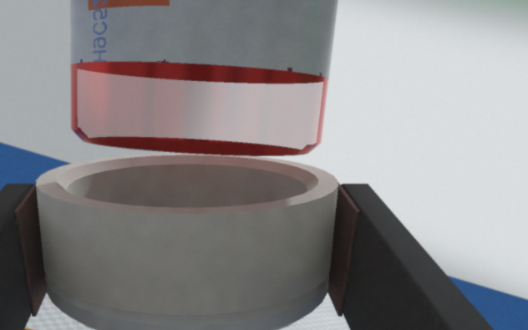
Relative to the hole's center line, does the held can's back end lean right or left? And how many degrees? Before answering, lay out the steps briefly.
Leading end at [195, 144]
20 mm back along its center line: [201, 35]
If it were straight, that would be at [196, 34]
The difference has a component of 5.7 px right
At about 5.41 px/mm, that's 5.7 / 5.41 = 1.1 mm
Its back end leans asin(1.1 / 20) = 3° that way, so its leading end points left
So: 3° right

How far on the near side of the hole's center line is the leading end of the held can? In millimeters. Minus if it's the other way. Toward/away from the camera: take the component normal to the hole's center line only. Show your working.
Leading end at [195, 144], hole at [187, 175]
Gap along the axis ≈ 7.1 mm
Pushed straight in, it lands at [195, 180]
Its miss has a component of 5.3 px to the near side
Scale that way ≈ 0.97 px/mm
Offset = 5.3 / 0.97 = 5.5 mm
So: 5.5

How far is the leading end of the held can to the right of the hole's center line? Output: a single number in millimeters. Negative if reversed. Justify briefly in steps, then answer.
Leading end at [195, 144], hole at [187, 175]
Gap along the axis ≈ 7.1 mm
Pushed straight in, it lands at [195, 180]
Its miss has a component of 8.1 px right
Scale that way ≈ 4.86 px/mm
Offset = 8.1 / 4.86 = 1.7 mm
So: 1.7

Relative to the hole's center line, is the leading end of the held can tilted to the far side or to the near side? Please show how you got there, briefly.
If it were straight, the held can would be seen about 82° from end-on
It's seen about 86° from end-on
Its back end leans 86 - 82 = 4° to the far side, so its leading end points to the near side
So: Near side

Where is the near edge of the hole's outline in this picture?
[185, 204]

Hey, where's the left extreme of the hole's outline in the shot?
[69, 175]

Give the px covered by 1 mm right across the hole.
4.7

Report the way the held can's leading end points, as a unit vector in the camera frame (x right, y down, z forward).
[-0.05, 0.96, 0.26]

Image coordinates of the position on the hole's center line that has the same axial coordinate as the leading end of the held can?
[187, 141]
